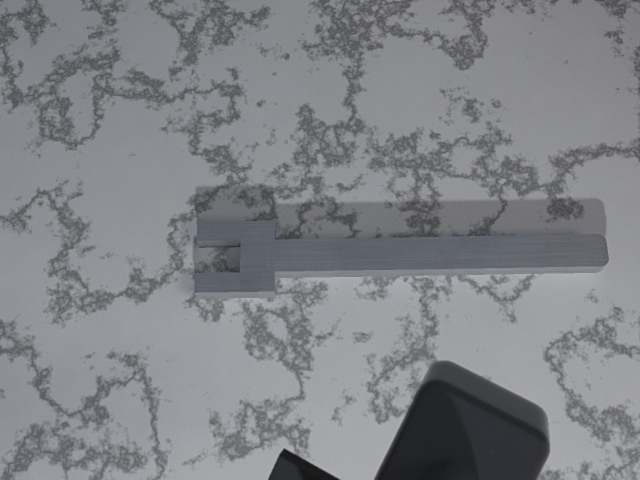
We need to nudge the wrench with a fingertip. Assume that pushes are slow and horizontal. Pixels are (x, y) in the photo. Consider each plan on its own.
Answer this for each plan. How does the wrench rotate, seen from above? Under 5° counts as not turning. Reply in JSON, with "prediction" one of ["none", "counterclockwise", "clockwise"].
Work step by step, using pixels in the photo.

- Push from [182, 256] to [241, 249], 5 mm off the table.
Center of mass: [381, 257]
Looking along the push, its line passes 17 mm left of the center of mass.
The fingertip meets that side 83° from head-on, so it slides along it, and the force ends up near the center of mass.
Answer: {"prediction": "none"}

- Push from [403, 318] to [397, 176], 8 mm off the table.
Center of mass: [381, 257]
Looking along the push, its line passes 12 mm right of the center of mass.
Pushing on the right turns it counterclockwise.
Answer: {"prediction": "counterclockwise"}

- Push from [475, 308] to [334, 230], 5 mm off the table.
Center of mass: [381, 257]
Looking along the push, its line passes 1 mm right of the center of mass.
That leaves almost no lever to turn it.
Answer: {"prediction": "none"}

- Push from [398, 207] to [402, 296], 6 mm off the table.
Center of mass: [381, 257]
Looking along the push, its line passes 12 mm left of the center of mass.
Pushing on the left turns it clockwise.
Answer: {"prediction": "clockwise"}

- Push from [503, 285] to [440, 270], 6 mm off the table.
Center of mass: [381, 257]
Looking along the push, its line passes 1 mm right of the center of mass.
That leaves almost no lever to turn it.
Answer: {"prediction": "none"}
